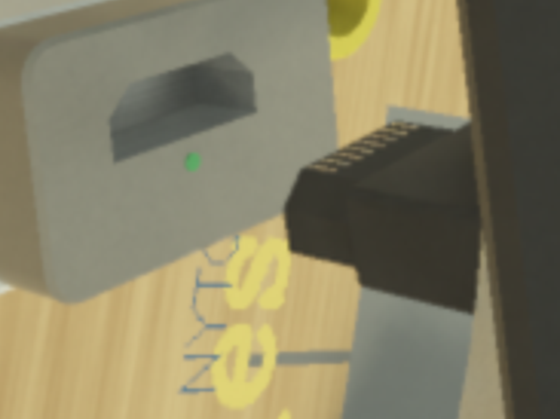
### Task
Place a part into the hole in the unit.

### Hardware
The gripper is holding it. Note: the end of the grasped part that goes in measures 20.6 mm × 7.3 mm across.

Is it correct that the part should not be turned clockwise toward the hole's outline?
No
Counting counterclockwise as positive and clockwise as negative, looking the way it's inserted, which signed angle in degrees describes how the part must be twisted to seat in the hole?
-4°
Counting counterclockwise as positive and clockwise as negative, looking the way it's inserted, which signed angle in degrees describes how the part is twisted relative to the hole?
4°
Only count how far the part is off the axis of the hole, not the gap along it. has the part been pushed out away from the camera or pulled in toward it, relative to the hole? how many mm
pushed out away from the camera, 2.9 mm
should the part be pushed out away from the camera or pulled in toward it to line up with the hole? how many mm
pulled in toward the camera, 2.9 mm
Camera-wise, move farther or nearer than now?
Nearer
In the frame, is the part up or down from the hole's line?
It's down from the line in the frame.
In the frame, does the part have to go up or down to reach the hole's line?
It has to go up in the frame.
